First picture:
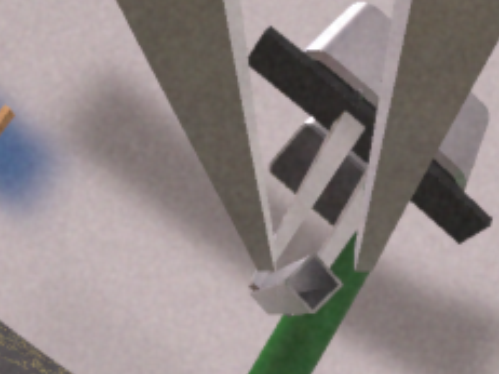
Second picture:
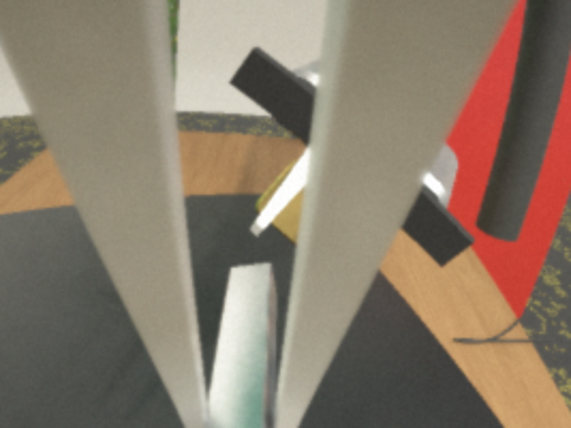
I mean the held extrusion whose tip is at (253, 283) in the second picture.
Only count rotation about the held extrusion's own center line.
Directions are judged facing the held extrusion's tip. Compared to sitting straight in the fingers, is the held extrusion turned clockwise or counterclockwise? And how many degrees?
Clockwise, 11°
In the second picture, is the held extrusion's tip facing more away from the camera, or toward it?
Away
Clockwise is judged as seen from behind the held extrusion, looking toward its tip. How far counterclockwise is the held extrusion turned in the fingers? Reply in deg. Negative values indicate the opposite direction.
11
